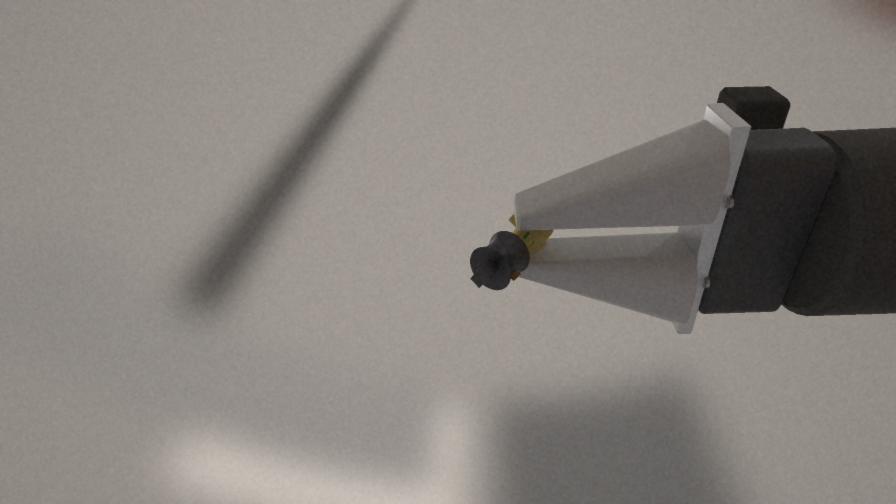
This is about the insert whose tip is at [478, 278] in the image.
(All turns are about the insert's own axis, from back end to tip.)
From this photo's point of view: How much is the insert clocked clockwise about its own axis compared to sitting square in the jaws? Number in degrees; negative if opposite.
32
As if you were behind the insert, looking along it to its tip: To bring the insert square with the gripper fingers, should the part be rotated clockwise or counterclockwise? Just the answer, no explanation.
clockwise
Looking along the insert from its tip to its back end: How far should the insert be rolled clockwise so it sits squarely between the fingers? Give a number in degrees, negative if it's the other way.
-32
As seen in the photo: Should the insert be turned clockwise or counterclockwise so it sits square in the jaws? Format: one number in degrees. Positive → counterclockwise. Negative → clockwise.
32
